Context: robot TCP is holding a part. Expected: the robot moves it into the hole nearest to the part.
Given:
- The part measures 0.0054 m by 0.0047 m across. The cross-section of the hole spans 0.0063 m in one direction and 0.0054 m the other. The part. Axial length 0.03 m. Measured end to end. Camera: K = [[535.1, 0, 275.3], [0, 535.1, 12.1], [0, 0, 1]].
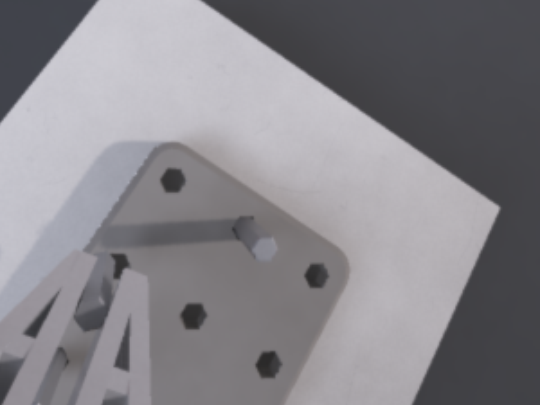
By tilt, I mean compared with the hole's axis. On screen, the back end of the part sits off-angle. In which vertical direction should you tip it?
Up
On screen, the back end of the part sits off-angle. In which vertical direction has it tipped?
Down
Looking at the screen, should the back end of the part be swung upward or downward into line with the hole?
upward
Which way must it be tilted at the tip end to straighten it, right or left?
right
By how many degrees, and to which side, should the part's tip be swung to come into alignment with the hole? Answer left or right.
2 degrees, right
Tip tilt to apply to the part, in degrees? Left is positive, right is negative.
-2°
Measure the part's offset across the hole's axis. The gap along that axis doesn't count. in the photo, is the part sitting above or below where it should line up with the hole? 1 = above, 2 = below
1
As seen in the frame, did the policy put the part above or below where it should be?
Above
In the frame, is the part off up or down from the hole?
up
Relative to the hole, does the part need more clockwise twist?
Yes.
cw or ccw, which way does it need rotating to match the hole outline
cw
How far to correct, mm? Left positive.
-2.5 mm
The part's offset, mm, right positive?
-2.5 mm
